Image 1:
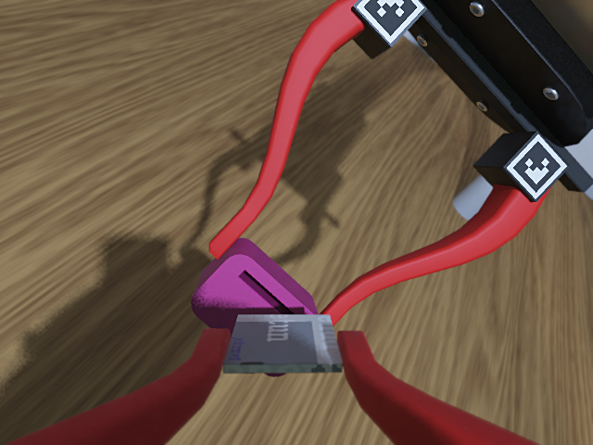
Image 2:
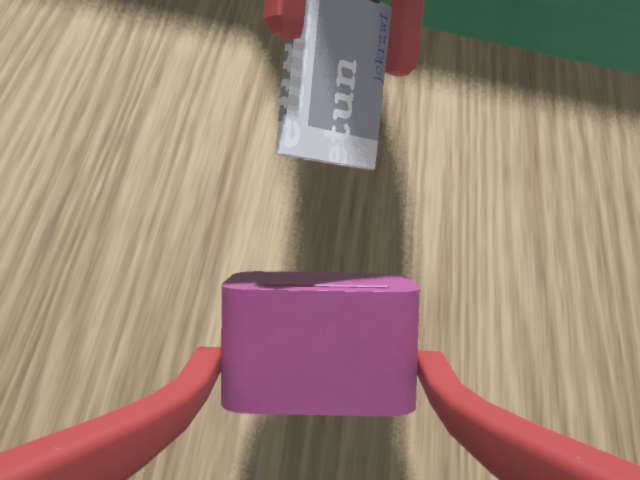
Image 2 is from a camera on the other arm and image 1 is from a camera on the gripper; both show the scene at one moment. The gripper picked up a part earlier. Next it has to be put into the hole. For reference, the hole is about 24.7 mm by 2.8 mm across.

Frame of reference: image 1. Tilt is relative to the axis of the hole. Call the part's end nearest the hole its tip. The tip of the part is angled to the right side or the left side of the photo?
It is angled to the right side.

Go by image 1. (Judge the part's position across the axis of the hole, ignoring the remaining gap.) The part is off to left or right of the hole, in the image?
Right

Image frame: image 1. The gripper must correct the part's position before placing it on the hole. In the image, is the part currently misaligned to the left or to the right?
To the right

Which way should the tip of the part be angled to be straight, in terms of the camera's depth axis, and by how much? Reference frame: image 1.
Toward the camera, 3°

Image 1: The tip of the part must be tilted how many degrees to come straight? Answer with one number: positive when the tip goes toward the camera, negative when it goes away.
+3°

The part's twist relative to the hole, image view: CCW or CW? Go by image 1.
CCW

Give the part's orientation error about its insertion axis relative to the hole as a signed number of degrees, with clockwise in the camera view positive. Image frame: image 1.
-44°

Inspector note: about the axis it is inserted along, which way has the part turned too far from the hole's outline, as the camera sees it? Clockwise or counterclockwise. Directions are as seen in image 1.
counterclockwise

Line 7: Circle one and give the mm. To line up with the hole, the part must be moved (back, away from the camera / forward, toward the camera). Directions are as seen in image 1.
Back, away from the camera, 2.7 mm

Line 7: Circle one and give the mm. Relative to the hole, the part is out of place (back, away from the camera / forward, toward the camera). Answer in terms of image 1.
Forward, toward the camera, 2.7 mm

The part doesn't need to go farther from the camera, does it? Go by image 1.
Yes, it does.
